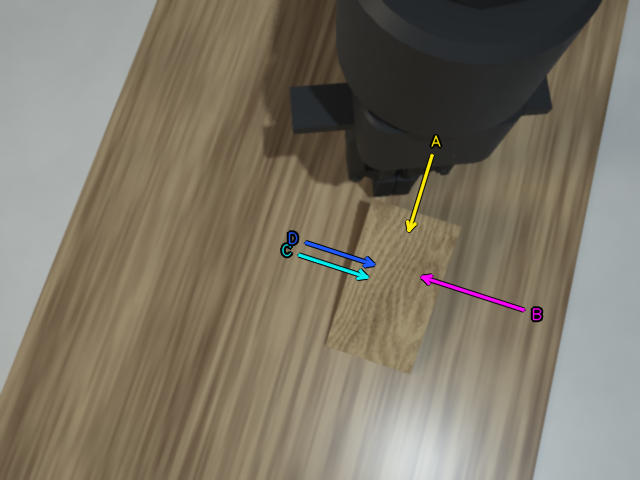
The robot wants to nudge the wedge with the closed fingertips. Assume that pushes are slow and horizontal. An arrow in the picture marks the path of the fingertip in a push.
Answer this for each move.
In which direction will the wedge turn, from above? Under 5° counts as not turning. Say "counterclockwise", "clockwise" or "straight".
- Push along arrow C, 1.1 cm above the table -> counterclockwise
